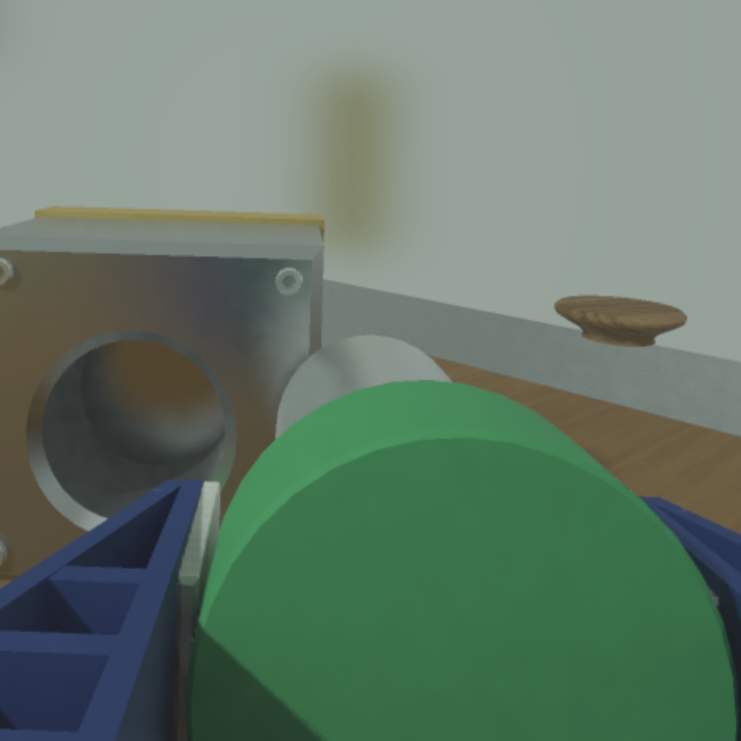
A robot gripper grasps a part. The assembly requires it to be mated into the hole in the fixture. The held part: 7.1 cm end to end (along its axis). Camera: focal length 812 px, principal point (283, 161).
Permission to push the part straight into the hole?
No. Tilt the part's rear end 4° farther from the camera, pivoting on its leading end. Move the part 37 mm left and 8 mm farther from the camera. Then guide it straight in.
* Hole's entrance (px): (131, 435)
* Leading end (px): (370, 429)
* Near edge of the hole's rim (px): (146, 344)
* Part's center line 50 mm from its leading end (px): (417, 575)
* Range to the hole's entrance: 14.1 cm
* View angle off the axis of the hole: 22°
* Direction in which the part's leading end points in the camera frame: [0.02, 0.05, 1.00]
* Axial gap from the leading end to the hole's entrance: 3 mm
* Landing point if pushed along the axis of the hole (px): (368, 423)
